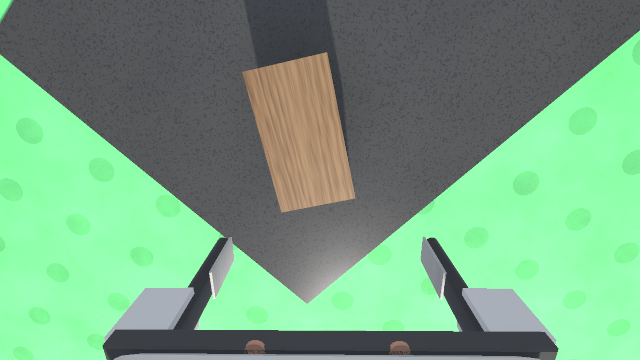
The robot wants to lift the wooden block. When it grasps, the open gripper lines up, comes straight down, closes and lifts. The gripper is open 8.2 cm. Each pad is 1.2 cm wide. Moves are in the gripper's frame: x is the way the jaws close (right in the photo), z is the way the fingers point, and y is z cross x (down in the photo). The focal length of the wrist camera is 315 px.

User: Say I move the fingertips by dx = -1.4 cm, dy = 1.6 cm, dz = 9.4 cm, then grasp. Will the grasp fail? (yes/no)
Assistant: yes

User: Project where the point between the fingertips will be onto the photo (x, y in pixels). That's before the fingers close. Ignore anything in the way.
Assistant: (307, 200)

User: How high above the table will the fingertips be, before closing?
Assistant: 2.8 cm

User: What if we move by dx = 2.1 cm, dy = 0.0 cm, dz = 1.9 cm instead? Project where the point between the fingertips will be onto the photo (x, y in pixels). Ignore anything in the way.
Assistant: (368, 227)

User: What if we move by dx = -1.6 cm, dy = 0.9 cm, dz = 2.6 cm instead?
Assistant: (297, 236)

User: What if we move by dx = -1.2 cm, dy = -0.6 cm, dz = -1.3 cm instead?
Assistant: (296, 252)

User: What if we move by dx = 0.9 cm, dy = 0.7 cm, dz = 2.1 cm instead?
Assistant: (344, 237)

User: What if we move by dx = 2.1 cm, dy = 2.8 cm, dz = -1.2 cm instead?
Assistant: (376, 319)

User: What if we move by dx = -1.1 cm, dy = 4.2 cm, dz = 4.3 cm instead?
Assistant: (308, 271)

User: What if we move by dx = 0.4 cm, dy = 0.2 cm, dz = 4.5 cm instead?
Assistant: (333, 210)
